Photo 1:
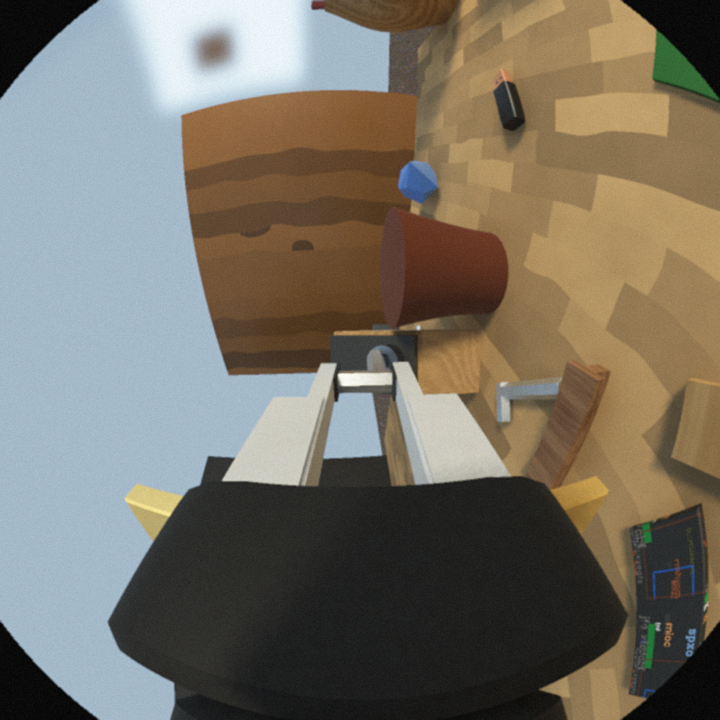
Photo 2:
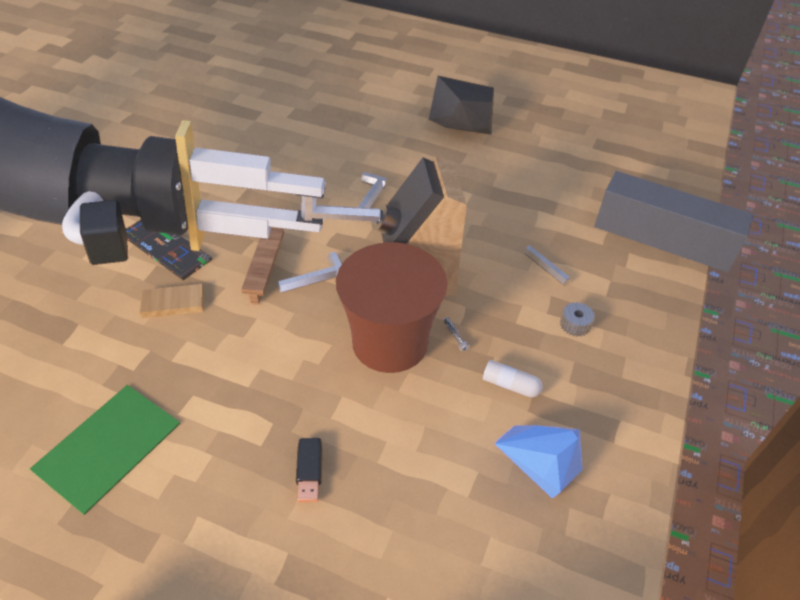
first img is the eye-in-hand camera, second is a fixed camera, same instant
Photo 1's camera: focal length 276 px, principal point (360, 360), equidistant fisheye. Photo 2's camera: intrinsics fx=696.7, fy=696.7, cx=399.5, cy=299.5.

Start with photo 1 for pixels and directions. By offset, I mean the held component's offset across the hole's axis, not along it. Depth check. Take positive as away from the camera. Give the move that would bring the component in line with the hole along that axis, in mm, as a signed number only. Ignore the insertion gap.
-2.7
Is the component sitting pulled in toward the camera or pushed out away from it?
Pushed out away from the camera, 2.7 mm.
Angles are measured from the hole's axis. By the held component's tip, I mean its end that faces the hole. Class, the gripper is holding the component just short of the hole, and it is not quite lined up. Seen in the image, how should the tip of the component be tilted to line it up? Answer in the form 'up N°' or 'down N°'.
down 13°
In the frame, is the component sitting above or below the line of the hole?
Above
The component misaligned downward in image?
No
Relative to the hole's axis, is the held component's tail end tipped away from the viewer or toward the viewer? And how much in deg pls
23° toward
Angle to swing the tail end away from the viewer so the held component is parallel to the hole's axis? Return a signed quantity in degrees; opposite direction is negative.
+23
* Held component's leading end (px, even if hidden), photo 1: (374, 356)
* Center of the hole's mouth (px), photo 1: (382, 362)
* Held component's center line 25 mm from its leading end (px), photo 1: (376, 366)
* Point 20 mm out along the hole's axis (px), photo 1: (368, 366)
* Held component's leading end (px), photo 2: (379, 215)
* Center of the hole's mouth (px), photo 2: (378, 216)
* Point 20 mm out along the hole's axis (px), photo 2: (354, 207)
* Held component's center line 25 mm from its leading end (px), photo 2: (344, 213)
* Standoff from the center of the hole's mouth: 2.0 mm
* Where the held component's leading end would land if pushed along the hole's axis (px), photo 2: (382, 216)
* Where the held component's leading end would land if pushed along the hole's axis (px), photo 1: (376, 356)
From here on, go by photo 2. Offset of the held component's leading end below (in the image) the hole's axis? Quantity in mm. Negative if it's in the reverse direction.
-1.3
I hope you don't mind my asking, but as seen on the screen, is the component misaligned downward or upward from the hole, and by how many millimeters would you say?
Upward, 1.3 mm
